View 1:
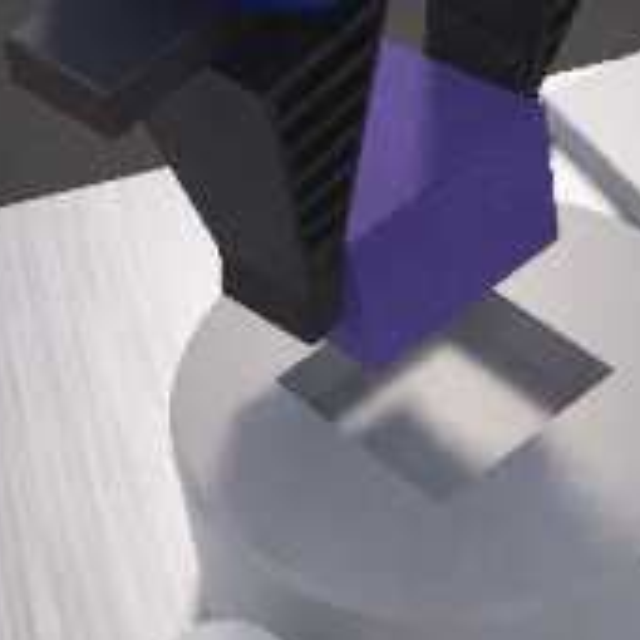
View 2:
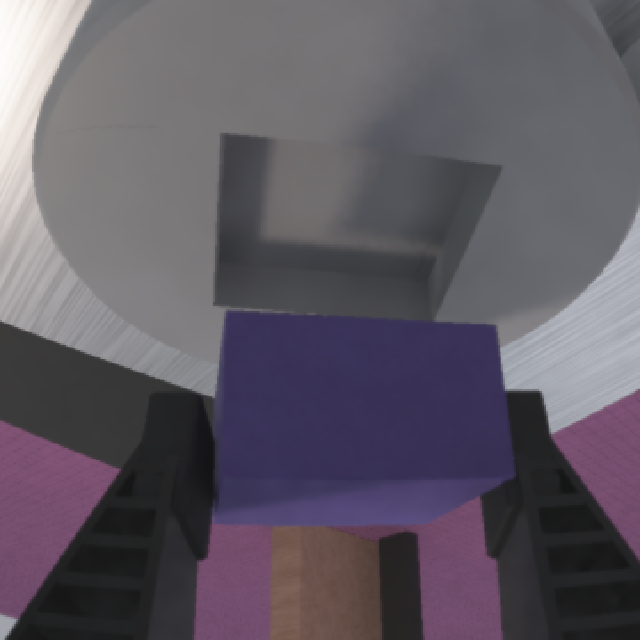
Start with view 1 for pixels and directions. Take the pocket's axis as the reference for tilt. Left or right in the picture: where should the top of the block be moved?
Right
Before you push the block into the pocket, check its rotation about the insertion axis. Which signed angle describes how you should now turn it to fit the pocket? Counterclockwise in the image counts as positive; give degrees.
+2°
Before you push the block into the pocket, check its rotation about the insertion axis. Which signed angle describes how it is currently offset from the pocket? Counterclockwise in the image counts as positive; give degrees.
-2°
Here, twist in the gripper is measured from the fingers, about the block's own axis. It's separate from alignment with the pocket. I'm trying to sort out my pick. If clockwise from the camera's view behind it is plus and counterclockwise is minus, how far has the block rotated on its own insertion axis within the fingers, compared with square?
12°
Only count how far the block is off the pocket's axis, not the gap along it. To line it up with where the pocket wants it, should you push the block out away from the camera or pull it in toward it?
Pull in
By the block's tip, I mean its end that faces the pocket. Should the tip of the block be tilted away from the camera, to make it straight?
Yes
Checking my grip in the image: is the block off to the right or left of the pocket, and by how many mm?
Left, 7.6 mm
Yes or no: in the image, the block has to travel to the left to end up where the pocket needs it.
No
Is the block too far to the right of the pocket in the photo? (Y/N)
N
